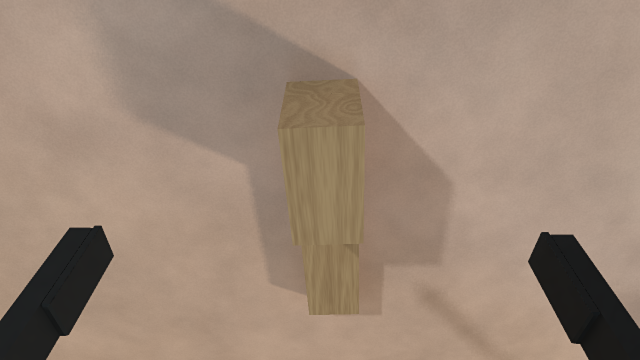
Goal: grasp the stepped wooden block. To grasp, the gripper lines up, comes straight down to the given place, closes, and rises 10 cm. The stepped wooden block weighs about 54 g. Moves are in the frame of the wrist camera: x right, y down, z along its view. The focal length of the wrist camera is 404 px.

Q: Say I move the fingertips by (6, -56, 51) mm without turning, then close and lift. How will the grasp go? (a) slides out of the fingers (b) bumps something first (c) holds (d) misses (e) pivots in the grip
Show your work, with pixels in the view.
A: Open fingertips: (200, 62) and (476, 66)
Their height above the table: 14 mm
Way in: clear.
Between the pads: nothing. They close 6 mm to the side of it.
Answer: d

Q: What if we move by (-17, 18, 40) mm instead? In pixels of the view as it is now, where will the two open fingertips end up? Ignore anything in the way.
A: (120, 275) and (417, 280)

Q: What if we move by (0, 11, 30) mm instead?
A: (159, 262) and (481, 266)
